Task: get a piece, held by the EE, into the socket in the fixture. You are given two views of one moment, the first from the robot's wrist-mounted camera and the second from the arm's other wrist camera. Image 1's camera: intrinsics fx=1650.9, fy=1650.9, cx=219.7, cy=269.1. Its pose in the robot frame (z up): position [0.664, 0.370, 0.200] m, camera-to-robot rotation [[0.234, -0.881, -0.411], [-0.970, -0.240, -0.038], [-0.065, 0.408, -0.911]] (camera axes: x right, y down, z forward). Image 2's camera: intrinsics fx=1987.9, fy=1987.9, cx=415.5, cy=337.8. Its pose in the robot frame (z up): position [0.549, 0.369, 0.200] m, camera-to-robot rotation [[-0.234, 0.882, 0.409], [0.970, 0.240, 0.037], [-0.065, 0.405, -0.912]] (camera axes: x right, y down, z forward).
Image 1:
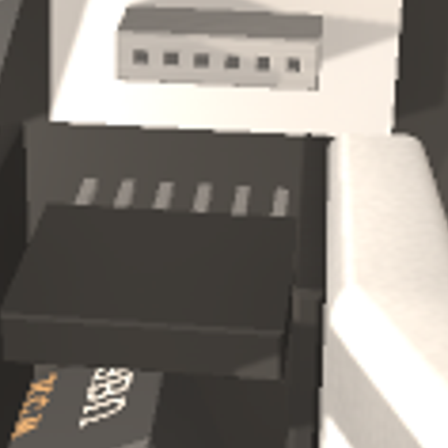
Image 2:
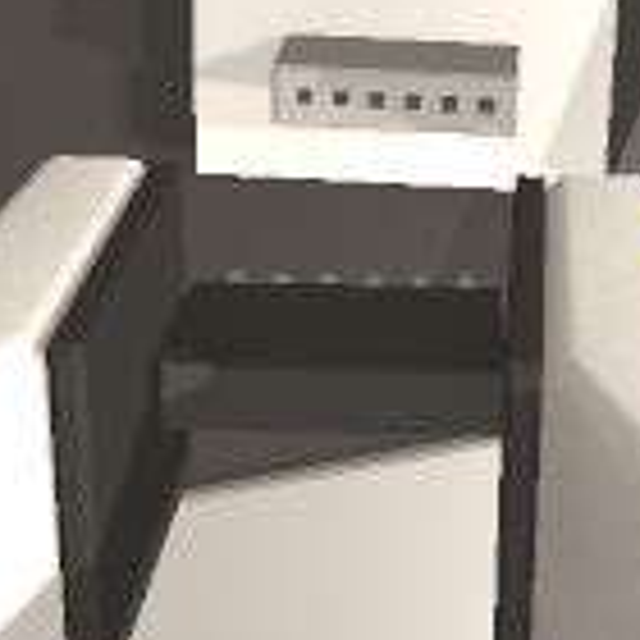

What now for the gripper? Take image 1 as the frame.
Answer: Tilt the piece's tail end 6.5° toward the viewer, pivoting on its leading end. Shift the piece 1 mm away from the viewer. Then slide it straight in.

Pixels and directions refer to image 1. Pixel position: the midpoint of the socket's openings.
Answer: x=217, y=61

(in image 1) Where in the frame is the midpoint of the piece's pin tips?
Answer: x=186, y=188

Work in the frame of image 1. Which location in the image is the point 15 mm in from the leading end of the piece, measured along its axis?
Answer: x=162, y=271

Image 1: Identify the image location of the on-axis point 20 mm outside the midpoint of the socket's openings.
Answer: x=204, y=118

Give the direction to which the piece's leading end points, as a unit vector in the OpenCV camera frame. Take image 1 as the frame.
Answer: [0.11, -0.50, 0.86]

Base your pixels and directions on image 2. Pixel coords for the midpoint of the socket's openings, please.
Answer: x=393, y=101

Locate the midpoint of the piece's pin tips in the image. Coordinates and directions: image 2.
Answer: x=351, y=281

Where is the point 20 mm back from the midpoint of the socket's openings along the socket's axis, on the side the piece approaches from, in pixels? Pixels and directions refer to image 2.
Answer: x=376, y=170

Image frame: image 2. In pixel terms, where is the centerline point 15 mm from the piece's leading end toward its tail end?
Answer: x=341, y=342

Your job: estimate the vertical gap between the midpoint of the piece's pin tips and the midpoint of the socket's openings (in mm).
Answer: 43

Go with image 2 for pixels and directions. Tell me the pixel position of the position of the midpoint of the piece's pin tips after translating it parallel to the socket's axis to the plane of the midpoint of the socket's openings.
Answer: x=393, y=112

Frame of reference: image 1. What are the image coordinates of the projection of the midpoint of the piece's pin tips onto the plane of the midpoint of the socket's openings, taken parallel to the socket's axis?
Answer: x=217, y=52

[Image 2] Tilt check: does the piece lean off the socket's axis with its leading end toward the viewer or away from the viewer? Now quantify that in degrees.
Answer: 6.5° away
